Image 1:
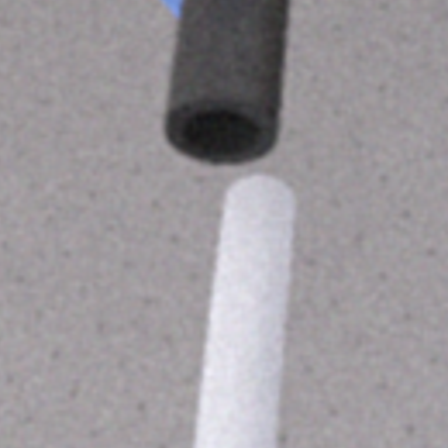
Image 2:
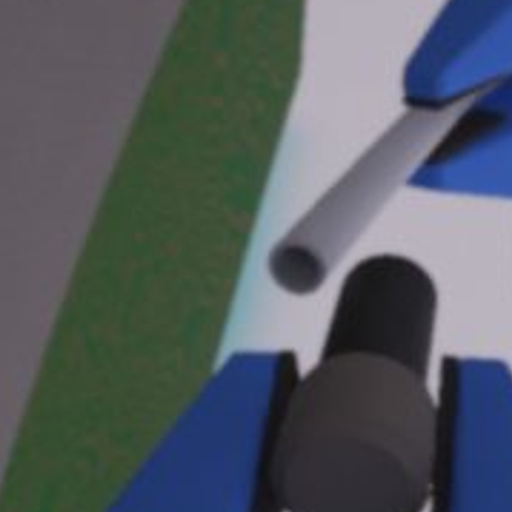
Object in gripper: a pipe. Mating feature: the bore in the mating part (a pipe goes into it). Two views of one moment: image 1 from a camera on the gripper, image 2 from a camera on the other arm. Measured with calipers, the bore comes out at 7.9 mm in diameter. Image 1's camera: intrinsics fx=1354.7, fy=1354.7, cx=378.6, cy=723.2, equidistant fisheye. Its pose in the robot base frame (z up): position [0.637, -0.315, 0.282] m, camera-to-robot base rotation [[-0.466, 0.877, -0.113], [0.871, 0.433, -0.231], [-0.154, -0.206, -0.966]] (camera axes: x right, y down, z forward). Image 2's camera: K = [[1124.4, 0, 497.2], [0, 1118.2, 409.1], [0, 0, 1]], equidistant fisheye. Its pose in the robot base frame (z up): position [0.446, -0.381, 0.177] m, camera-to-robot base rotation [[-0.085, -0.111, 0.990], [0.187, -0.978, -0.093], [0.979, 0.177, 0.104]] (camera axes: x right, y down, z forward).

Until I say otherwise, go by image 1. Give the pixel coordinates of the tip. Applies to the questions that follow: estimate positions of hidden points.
(260, 200)
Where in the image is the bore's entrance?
(221, 132)
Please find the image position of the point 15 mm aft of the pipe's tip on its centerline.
(249, 305)
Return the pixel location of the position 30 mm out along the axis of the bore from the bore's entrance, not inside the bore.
(195, 398)
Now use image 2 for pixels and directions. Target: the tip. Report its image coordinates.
(296, 267)
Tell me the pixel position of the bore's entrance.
(388, 298)
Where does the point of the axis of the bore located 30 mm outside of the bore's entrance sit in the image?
(409, 203)
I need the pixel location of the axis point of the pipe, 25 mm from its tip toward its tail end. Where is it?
(362, 192)
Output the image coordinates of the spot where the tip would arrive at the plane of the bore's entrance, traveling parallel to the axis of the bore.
(295, 270)
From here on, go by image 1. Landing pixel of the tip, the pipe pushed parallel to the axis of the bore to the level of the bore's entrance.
(261, 194)
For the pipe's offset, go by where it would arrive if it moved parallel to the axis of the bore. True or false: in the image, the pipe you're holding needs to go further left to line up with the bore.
True
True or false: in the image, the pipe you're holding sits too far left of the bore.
False
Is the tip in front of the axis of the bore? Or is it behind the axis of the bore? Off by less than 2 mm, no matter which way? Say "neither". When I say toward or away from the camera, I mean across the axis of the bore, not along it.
Behind
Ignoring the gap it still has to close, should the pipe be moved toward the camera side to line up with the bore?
Yes
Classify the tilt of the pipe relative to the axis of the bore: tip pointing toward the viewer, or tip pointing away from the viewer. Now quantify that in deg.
11 deg away
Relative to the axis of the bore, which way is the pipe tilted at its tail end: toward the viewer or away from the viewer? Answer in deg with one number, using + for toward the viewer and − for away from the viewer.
11
